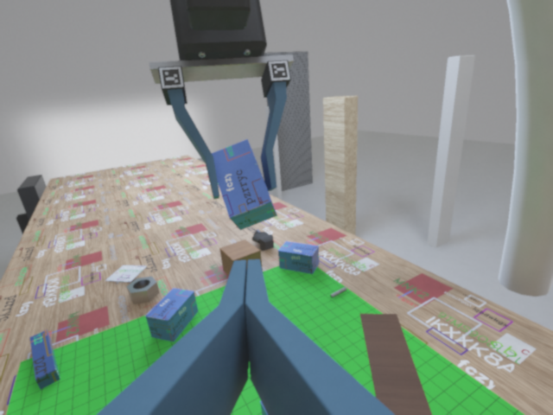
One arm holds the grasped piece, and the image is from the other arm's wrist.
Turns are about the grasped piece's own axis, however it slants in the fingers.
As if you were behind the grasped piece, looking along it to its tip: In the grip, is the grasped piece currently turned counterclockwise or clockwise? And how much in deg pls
17 deg clockwise
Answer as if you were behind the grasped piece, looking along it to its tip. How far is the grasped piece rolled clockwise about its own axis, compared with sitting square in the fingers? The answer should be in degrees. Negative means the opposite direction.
17
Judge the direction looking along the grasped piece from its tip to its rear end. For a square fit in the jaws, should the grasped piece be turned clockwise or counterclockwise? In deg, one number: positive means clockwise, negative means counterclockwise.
17
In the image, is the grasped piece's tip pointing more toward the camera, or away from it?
Toward
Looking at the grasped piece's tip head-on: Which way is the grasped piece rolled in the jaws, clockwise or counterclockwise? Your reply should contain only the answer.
Counterclockwise
